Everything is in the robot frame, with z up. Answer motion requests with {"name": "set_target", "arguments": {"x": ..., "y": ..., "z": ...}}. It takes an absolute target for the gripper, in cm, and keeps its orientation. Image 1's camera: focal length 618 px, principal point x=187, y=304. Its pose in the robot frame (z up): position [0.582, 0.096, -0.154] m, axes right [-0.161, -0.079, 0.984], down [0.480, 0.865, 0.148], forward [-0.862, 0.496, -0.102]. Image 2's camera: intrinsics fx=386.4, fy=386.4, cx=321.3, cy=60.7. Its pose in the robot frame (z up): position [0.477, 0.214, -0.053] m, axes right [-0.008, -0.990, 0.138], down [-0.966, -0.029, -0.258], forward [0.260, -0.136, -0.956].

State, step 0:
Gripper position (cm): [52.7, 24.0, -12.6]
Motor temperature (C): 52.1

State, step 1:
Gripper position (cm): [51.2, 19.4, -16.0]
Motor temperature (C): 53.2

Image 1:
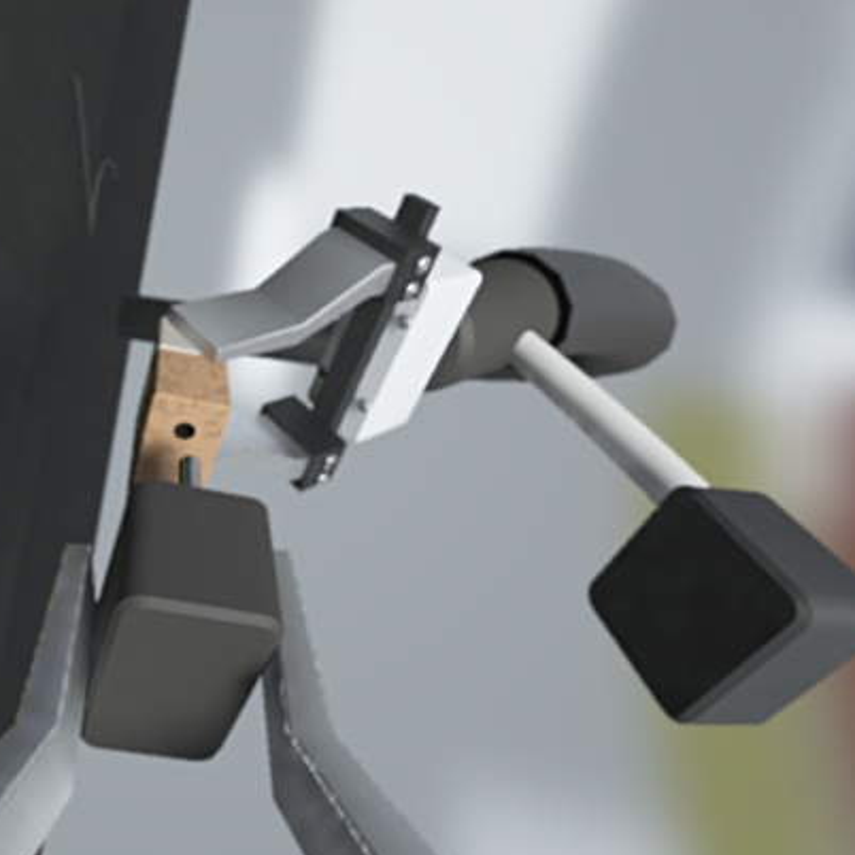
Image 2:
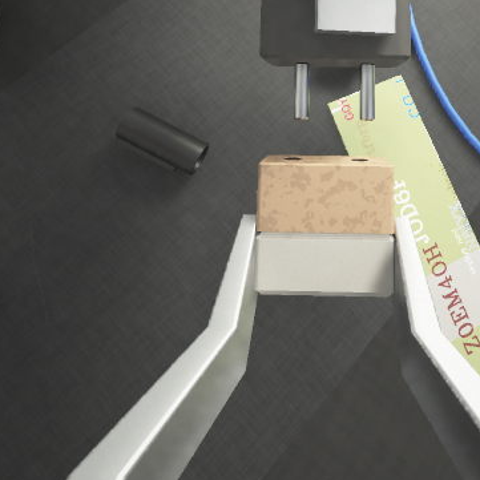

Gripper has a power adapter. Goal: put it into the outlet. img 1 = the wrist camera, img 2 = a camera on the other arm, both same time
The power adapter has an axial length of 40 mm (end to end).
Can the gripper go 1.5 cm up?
{"name": "set_target", "arguments": {"x": 51.2, "y": 19.4, "z": -14.5}}
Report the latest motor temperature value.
53.2 C
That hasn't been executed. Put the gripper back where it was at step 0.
{"name": "set_target", "arguments": {"x": 52.7, "y": 24.0, "z": -12.6}}
